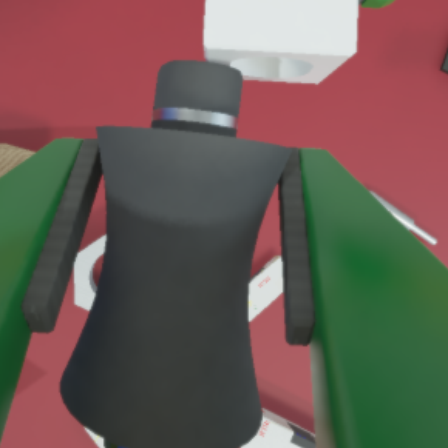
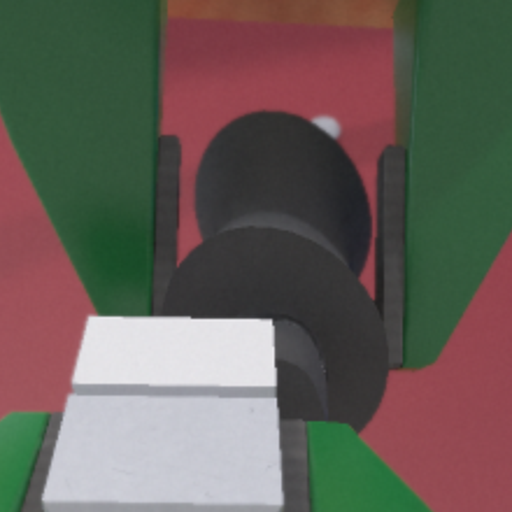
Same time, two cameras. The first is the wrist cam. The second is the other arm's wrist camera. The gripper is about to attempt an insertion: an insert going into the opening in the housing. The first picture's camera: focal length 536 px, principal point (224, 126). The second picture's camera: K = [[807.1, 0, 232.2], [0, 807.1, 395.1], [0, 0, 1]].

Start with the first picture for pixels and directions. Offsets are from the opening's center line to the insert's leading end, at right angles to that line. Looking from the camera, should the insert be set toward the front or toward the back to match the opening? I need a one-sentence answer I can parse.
It should be set toward the front.
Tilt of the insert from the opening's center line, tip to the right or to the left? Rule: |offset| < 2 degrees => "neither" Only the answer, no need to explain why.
right
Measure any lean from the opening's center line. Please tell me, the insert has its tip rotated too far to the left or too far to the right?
Too far to the right.
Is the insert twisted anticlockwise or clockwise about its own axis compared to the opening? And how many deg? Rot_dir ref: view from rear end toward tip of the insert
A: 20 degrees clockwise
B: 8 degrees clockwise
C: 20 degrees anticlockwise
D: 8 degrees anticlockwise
A
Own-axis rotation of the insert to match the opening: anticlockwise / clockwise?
anticlockwise
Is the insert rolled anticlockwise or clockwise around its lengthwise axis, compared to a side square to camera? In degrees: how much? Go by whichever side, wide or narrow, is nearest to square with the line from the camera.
17 degrees clockwise
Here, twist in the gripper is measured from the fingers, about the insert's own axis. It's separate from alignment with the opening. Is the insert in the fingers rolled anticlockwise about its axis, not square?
no
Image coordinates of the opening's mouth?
(270, 68)
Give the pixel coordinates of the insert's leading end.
(200, 70)
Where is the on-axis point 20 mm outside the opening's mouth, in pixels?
(262, 230)
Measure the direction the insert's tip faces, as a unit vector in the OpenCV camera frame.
[0.12, -0.99, 0.08]
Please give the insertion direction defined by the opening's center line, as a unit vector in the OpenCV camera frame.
[0.05, -1.00, 0.08]
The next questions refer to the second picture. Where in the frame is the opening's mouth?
(183, 400)
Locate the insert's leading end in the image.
(273, 408)
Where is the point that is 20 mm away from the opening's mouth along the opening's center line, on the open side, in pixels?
(192, 289)
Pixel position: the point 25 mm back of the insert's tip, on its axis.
(280, 275)
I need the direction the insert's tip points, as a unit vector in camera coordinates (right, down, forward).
[-0.07, 0.64, -0.77]
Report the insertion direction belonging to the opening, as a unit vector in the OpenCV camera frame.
[-0.01, 0.64, -0.77]
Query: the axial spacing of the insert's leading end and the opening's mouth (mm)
0.5
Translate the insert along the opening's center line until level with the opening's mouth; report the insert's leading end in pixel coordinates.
(273, 411)
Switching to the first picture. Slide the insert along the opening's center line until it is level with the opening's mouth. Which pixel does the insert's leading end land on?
(200, 66)
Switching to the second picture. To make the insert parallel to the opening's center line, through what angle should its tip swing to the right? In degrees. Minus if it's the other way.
+4
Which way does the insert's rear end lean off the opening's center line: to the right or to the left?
right
